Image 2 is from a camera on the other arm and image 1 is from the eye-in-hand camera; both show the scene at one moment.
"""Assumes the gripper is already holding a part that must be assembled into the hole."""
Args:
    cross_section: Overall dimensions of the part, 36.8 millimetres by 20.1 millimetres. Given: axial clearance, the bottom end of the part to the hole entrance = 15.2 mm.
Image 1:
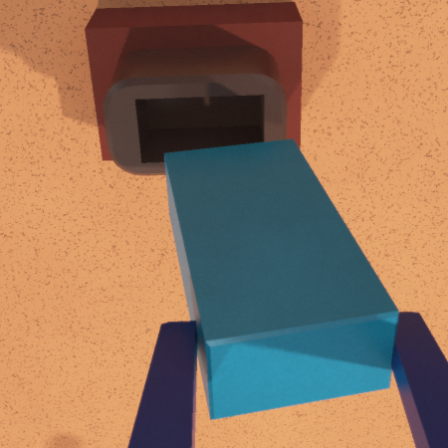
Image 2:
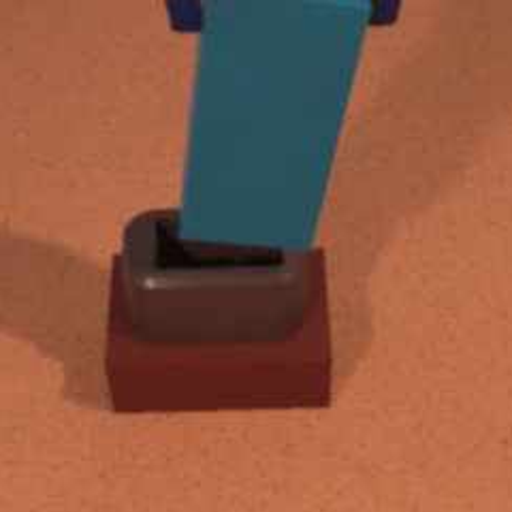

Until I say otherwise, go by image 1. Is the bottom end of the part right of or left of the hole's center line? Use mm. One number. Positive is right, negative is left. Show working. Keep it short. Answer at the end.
Tip at (230, 175), hole at (201, 129)
Gap along the axis ≈ 15.2 mm
Pushed straight in, it lands at (229, 151)
Its miss has a component of 27.4 px right
Scale that way ≈ 3.28 px/mm
Offset = 27.4 / 3.28 = 8.4 mm
Final answer: 8.4
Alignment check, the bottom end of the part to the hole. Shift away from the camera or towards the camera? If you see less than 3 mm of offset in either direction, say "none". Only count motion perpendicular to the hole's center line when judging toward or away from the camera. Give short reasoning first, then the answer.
Image 1: tip at (230, 175), hole at (201, 129)
Image 2: tip at (244, 221), hole at (218, 241)
Let g be the gap along the axis, d the offset away from image 1's camera, and s the offset to the right in image 1
s ≈ 8.3 mm
In image 1 it looks 13.0 mm out along the axis: 0.43 g + 0.9 d - 0.04 s = 13.0
In image 2 it looks 5.3 mm out along the axis: 0.72 g - 0.69 d - 0.05 s = 5.3
Solving: g = 15.2 mm, d = 7.6 mm
Final answer: towards
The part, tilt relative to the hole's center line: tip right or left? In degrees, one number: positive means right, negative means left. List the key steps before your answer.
Tip at (230, 175)
50 mm back along its center line: (271, 283)
If it were straight, that would be at (235, 285)
The difference has a component of 36.2 px right
At about 4.49 px/mm, that's 36.2 / 4.49 = 8.1 mm
Its tail end leans asin(8.1 / 50) = 9° that way, so its tip points left
Final answer: -9
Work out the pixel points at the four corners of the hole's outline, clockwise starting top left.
(134, 99), (264, 94), (264, 158), (141, 163)
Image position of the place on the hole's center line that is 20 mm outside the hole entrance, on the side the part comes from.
(200, 160)
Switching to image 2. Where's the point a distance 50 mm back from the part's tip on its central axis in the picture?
(272, 69)
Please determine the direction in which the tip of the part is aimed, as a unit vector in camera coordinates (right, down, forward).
[-0.13, 0.54, 0.83]
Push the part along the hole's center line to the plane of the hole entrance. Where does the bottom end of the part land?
(246, 259)
